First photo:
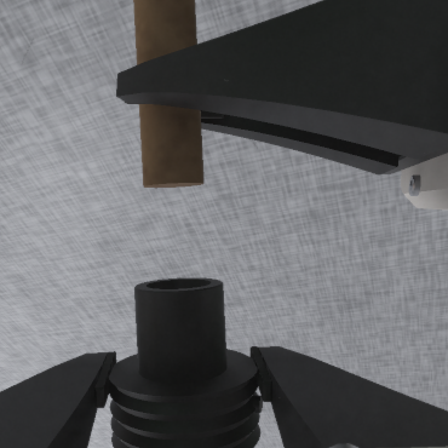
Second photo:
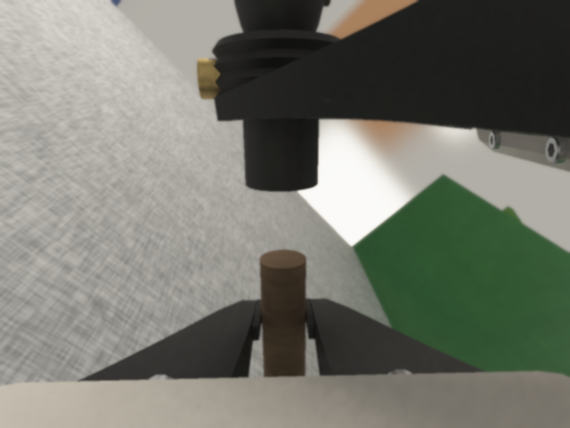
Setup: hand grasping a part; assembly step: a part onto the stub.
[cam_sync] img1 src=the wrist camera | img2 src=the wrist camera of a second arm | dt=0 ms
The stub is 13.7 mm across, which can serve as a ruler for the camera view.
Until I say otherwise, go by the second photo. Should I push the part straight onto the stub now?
Yes. It's lined up and straight, so guide it straight on.
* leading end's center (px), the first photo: (178, 283)
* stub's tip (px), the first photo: (173, 185)
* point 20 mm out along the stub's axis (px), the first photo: (178, 274)
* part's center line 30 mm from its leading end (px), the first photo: (185, 416)
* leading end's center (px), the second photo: (281, 184)
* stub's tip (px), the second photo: (282, 258)
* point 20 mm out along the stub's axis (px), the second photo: (282, 191)
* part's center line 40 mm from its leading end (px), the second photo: (279, 22)
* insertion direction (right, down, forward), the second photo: [0.01, 0.96, 0.27]
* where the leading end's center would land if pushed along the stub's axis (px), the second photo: (282, 258)
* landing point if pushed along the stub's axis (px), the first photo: (173, 185)
